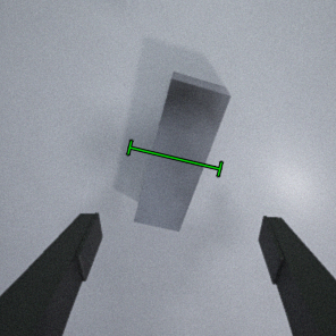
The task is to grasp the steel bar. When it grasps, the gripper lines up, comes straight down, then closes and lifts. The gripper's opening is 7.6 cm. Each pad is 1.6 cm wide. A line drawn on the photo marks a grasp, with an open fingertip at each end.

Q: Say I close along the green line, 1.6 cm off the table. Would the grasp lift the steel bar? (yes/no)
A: yes
